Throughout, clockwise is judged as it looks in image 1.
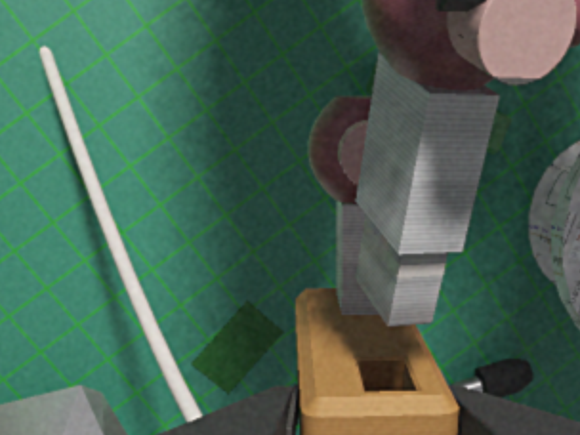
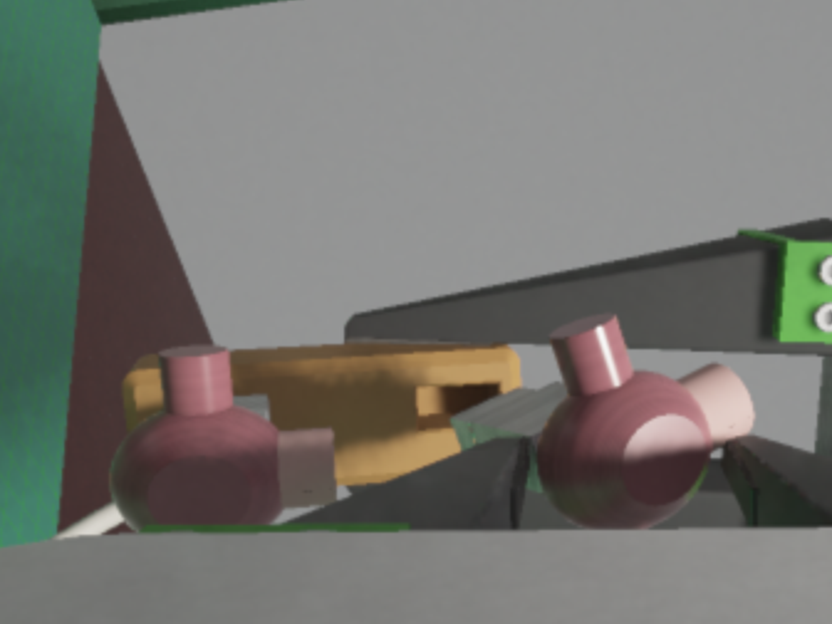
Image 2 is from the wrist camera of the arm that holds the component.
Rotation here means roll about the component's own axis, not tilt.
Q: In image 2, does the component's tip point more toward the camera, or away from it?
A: away
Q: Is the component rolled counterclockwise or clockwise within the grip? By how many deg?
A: counterclockwise, 20°
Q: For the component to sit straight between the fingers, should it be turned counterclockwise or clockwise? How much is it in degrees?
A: clockwise, 20°
